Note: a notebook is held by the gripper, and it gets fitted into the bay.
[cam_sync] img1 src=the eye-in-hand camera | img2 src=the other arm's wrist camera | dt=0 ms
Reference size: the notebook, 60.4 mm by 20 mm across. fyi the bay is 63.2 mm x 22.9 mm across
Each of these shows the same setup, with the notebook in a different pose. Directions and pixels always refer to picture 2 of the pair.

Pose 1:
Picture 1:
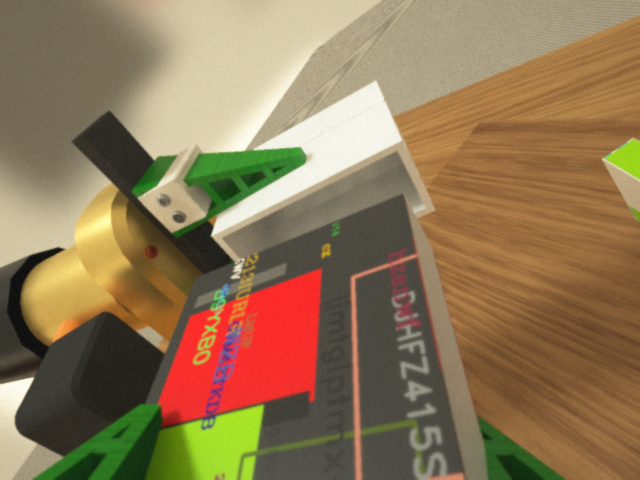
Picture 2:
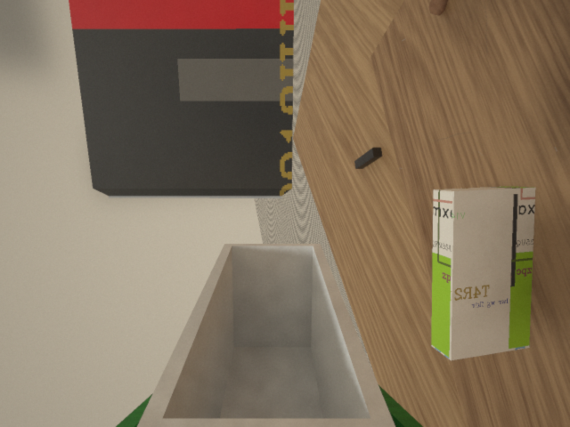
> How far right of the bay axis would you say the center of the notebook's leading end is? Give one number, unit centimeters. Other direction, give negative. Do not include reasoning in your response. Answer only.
-0.7
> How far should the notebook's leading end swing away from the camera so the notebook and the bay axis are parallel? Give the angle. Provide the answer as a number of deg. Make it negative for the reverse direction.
-4
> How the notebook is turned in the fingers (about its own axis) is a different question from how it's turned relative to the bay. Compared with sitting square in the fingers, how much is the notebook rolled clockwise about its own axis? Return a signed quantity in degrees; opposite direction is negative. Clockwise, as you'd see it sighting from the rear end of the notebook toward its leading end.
-30

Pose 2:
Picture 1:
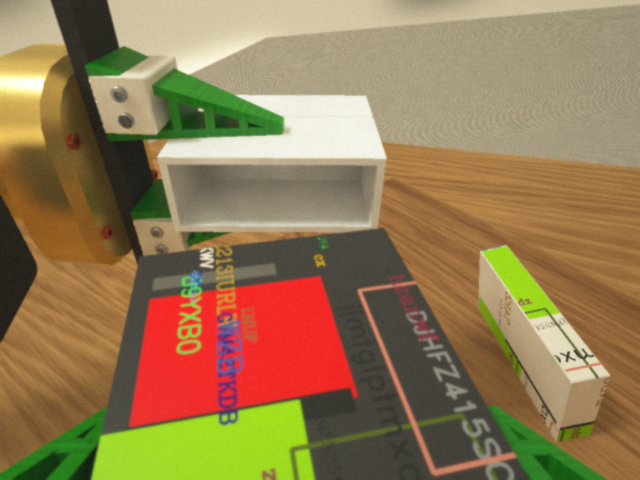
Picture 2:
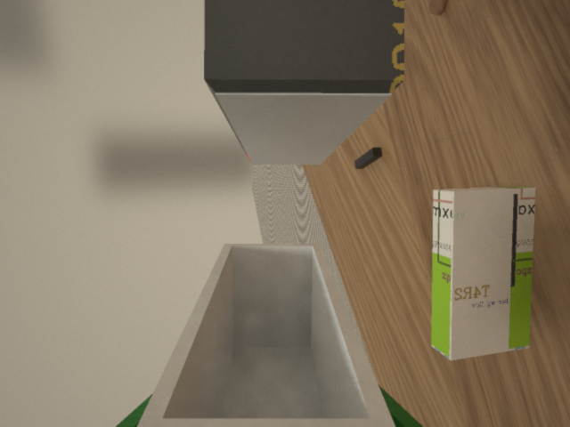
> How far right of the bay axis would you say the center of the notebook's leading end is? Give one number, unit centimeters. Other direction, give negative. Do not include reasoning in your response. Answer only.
0.4
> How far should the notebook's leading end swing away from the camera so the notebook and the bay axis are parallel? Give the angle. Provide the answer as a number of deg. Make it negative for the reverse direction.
11
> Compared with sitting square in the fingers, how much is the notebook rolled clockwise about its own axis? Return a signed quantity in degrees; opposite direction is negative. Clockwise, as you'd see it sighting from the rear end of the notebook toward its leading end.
0
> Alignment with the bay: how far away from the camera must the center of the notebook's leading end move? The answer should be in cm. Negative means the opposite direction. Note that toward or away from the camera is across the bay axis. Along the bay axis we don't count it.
-0.1

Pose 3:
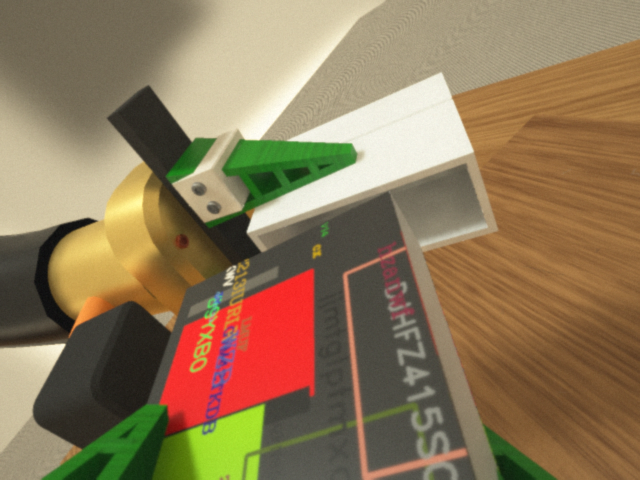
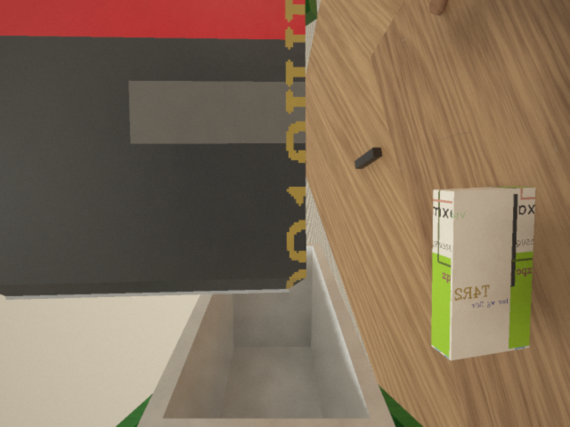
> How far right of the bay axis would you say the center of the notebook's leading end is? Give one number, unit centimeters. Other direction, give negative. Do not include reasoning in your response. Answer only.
-1.0
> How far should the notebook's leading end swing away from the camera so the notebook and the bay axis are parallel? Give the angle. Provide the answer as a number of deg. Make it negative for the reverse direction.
7
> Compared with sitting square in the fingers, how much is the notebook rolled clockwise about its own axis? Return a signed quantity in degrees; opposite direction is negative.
-31
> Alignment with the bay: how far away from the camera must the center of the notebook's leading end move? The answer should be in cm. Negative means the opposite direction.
1.5

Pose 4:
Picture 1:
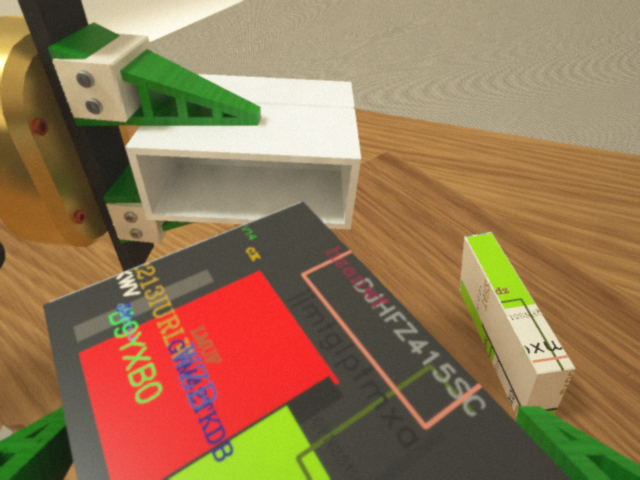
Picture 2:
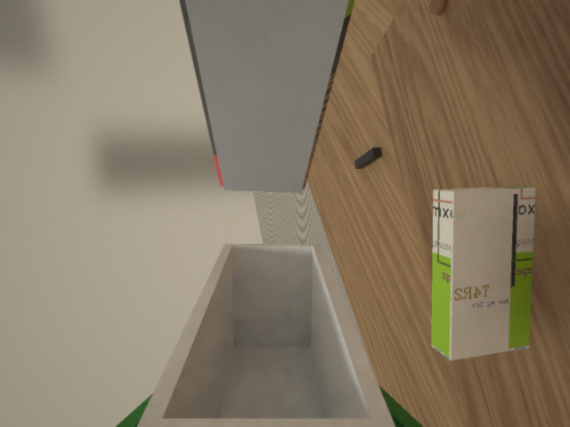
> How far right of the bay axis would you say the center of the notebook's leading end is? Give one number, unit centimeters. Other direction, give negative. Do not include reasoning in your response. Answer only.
-0.1
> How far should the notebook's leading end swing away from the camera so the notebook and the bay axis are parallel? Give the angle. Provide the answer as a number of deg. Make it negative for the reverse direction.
34
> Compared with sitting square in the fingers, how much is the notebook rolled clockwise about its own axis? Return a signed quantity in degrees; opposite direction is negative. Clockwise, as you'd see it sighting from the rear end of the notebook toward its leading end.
1
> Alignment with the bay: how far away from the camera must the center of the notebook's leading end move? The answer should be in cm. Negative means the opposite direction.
0.7
